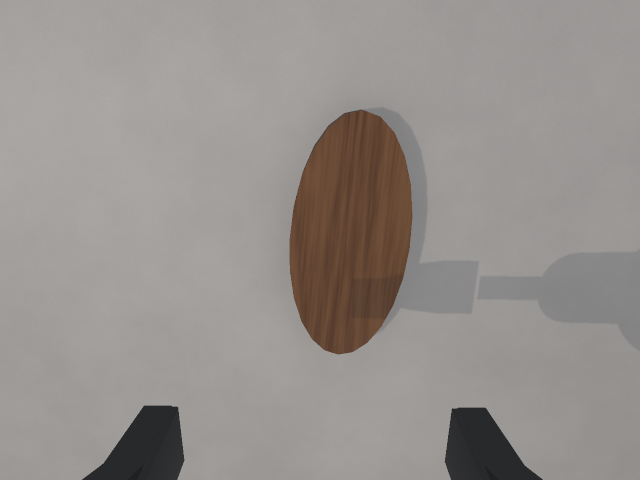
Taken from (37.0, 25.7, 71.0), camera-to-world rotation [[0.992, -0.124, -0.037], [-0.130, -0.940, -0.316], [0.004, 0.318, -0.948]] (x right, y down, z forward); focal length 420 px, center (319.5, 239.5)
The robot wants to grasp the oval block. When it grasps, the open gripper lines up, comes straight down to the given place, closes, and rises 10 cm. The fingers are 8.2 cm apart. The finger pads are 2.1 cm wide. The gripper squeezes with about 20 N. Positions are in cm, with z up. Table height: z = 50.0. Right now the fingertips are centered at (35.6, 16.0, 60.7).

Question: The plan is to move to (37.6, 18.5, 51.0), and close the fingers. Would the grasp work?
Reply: Yes.

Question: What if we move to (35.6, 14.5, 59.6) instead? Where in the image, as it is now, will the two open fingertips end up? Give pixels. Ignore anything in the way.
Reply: (201, 445) and (440, 446)

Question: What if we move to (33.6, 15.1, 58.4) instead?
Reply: (152, 412) and (375, 413)

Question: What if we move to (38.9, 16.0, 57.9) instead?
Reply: (294, 366) and (516, 367)

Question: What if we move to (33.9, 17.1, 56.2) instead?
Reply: (168, 332) and (373, 333)

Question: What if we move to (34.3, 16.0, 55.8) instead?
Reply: (186, 349) and (382, 350)

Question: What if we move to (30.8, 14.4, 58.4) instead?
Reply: (85, 436) and (304, 437)

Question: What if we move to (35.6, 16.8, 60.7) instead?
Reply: (175, 413) and (446, 414)
